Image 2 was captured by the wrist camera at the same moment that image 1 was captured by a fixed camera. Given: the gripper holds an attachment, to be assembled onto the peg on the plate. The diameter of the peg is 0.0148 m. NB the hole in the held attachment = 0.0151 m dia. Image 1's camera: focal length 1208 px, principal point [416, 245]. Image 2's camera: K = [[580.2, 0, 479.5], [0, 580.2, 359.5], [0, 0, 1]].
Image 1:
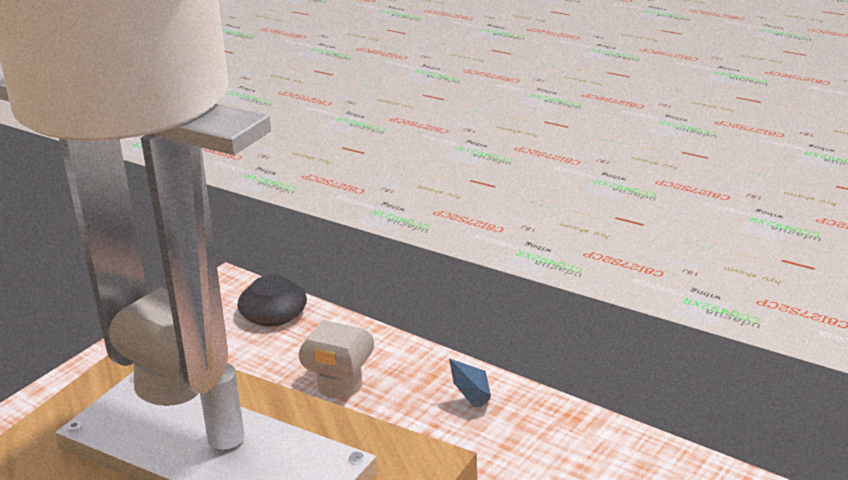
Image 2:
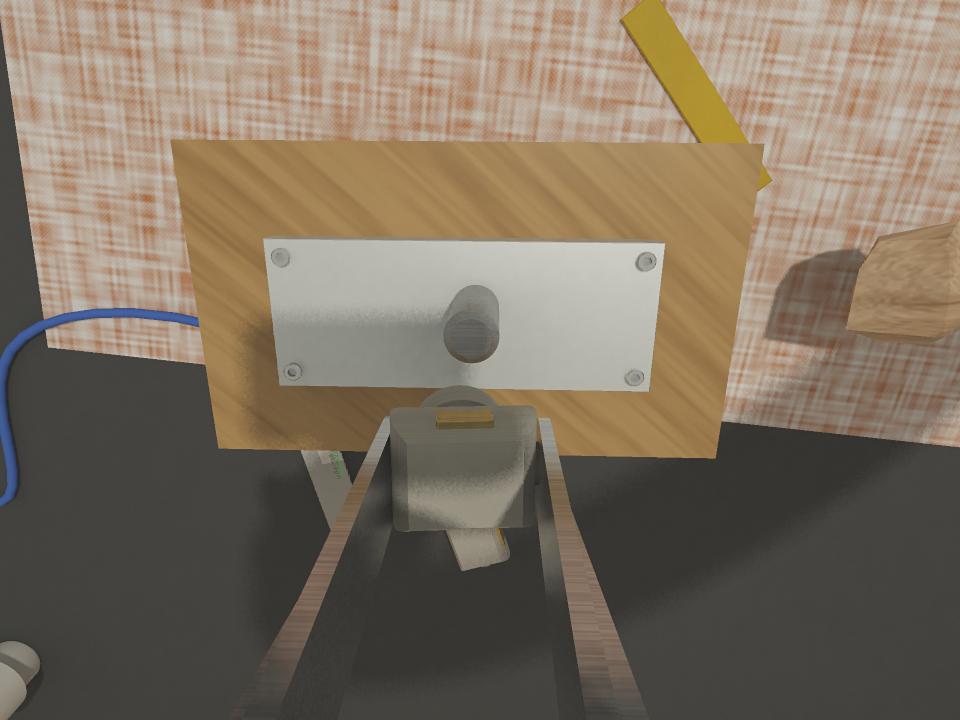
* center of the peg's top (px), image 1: [215, 369]
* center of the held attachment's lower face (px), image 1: [168, 386]
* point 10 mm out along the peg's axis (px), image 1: [212, 347]
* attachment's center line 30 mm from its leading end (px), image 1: [168, 317]
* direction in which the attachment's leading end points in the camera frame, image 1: [-0.10, 0.87, 0.47]
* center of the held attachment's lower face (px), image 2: [459, 429]
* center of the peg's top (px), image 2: [471, 339]
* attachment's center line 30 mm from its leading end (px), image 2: [465, 478]
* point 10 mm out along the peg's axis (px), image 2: [469, 351]
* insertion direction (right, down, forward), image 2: [0.03, -0.33, 0.94]
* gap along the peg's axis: 6 mm
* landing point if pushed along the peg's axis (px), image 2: [460, 419]
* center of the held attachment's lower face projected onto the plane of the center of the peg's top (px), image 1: [170, 399]
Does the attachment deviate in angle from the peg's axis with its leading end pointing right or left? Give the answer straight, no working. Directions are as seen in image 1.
left
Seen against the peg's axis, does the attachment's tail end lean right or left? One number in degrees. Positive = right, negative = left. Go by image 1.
8.3
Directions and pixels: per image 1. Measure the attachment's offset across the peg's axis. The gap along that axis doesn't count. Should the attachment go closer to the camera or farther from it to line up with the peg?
Farther
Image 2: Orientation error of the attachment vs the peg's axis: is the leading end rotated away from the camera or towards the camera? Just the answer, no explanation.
away
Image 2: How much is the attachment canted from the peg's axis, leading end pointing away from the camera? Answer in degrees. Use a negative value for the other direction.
6.5
